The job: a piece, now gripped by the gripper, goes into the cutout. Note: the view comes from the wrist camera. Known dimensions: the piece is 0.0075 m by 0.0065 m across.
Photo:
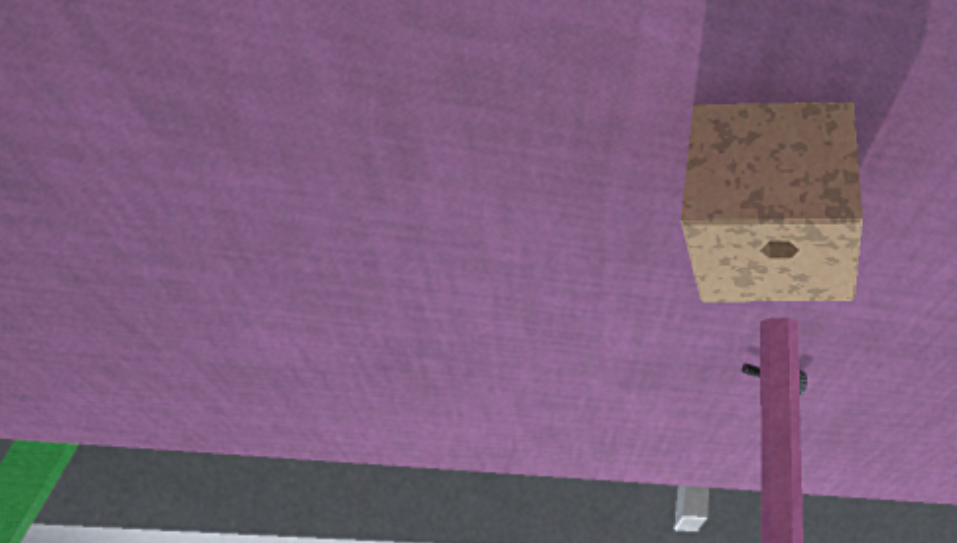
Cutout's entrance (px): (779, 250)
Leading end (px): (779, 321)
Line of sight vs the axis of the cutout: 60°
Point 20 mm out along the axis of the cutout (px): (778, 340)
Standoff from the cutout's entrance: 16.0 mm
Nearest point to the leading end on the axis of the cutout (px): (779, 321)
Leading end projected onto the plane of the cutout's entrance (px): (779, 250)
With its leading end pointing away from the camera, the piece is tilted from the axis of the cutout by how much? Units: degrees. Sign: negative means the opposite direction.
-13
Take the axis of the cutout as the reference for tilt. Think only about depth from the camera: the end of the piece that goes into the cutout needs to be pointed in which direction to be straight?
Away from the camera
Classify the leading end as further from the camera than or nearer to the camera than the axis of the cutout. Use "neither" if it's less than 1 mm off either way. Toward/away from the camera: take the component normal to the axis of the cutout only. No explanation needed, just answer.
neither
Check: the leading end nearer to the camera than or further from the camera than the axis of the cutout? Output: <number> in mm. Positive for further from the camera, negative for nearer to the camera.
0.1
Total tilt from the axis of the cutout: 14°
